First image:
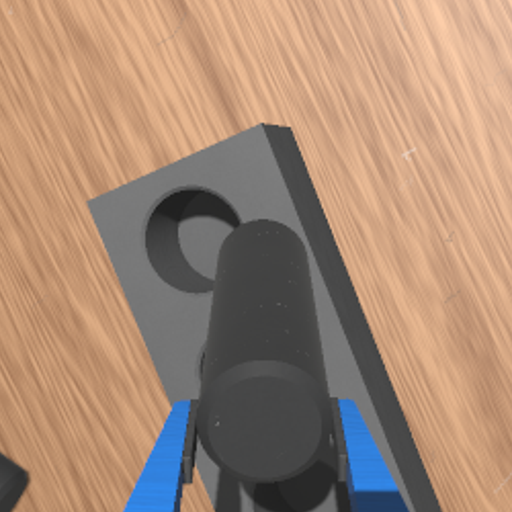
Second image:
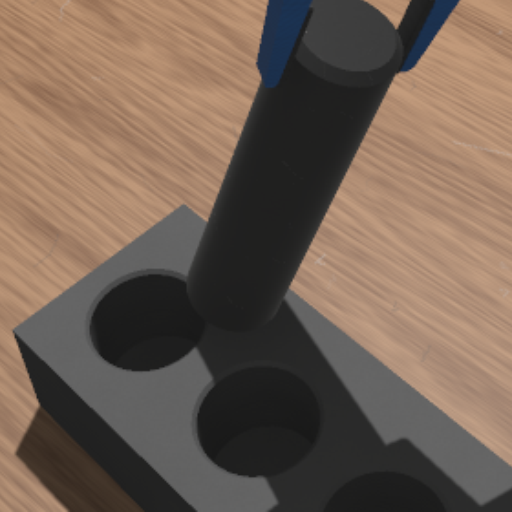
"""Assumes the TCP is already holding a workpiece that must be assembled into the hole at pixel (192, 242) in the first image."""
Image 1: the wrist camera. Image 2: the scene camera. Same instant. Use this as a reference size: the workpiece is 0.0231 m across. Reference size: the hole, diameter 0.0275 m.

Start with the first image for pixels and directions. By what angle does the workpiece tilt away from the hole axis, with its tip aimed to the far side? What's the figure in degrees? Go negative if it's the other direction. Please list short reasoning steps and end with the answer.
Tip at x=262, y=261
50 mm back along its center line: x=263, y=331
If it were straight, that would be at x=201, y=285
The difference has a component of 41.7 px to the near side
At about 4.57 px/mm, that's 41.7 / 4.57 = 9.1 mm
Its tail end leans asin(9.1 / 50) = 10° that way, so its tip points to the far side
Answer: 10

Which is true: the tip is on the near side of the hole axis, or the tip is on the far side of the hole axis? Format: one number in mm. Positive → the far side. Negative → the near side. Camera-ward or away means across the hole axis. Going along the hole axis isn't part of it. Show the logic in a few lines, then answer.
The first image: tip at x=262, y=261, hole at x=192, y=242
The second image: tip at x=232, y=292, hole at x=147, y=318
Let g be the gap along the axis, d the offset away from the first image's camera, and s the offset downward in the first image
s ≈ 10.1 mm
In the first image it looks -16.1 mm out along the axis: 0.33 g + 0.94 d - 0.05 s = -16.1
In the second image it looks 0.9 mm out along the axis: 0.59 g - 0.33 d - 0.74 s = 0.9
Solving: g = 4.1 mm, d = -18.0 mm
Answer: -18.0

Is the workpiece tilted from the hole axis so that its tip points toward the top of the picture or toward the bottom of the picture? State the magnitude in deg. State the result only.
15° up

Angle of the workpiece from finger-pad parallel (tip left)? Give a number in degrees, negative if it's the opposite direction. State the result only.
0

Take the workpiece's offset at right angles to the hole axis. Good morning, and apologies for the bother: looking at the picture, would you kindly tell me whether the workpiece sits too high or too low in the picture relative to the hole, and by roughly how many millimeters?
Too low, by 10.1 mm

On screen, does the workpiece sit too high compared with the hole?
No
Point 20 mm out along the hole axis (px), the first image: x=166, y=248
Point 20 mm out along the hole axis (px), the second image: x=135, y=267
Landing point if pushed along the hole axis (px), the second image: x=234, y=302
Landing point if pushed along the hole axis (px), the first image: x=267, y=259

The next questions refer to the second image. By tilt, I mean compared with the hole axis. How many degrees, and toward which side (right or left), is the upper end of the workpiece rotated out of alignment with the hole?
16° to the right

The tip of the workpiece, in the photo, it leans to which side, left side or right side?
left

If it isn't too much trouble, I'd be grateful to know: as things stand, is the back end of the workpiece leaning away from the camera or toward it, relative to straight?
Toward
